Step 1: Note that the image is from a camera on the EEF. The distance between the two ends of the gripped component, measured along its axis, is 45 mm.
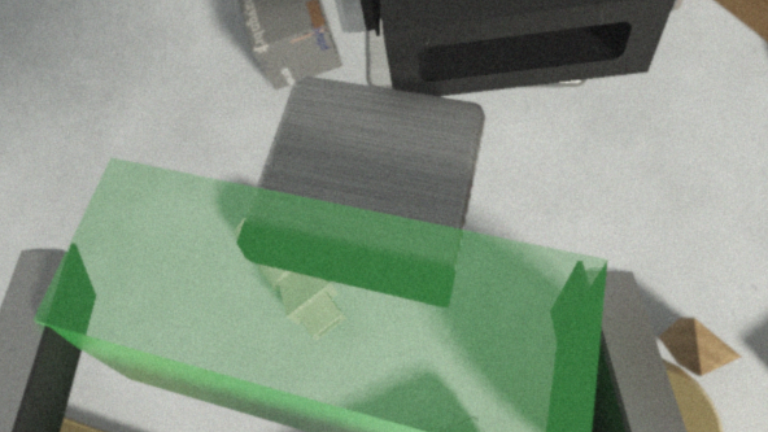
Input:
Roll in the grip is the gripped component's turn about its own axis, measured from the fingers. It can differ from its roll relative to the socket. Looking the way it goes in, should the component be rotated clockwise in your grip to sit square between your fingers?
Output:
Yes
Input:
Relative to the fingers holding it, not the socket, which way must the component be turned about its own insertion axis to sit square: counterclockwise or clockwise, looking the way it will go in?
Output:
Clockwise
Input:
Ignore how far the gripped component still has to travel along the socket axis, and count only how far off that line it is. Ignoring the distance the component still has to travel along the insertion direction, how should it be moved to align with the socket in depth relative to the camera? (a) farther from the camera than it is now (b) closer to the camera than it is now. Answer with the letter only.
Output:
b
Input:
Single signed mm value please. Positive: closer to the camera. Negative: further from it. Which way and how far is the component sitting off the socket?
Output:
-1.6
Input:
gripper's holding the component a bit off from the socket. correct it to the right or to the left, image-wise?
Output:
to the right
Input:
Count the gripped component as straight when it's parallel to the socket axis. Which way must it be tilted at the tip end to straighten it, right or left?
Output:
left
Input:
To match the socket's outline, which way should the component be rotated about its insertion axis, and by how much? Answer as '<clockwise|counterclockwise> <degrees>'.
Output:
counterclockwise 4
